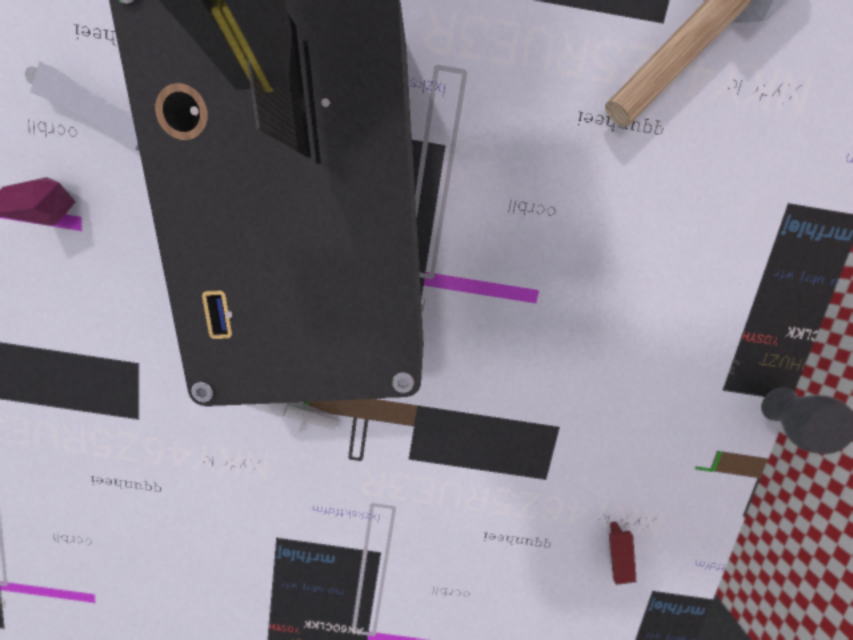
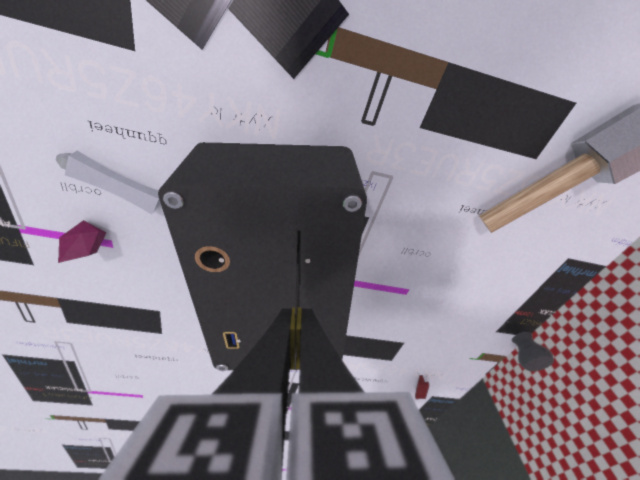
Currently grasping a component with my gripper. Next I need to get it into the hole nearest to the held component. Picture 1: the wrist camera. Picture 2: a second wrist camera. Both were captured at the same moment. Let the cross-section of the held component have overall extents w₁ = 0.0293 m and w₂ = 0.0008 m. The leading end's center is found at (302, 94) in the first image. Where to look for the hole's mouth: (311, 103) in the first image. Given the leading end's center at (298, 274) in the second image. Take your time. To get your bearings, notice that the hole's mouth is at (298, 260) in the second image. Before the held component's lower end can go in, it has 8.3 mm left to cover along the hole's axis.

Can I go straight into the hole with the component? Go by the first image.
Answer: Yes. It's lined up and straight, so guide it straight in.
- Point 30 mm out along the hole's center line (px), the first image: (266, 56)
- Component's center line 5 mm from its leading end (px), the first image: (295, 87)
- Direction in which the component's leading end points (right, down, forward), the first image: [0.01, -0.23, 0.97]
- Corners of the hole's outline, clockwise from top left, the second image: (297, 231), (300, 231), (300, 285), (297, 285)
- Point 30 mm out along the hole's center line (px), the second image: (296, 320)
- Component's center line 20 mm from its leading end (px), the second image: (297, 316)
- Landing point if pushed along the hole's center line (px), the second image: (299, 260)
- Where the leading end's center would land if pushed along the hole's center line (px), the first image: (312, 104)
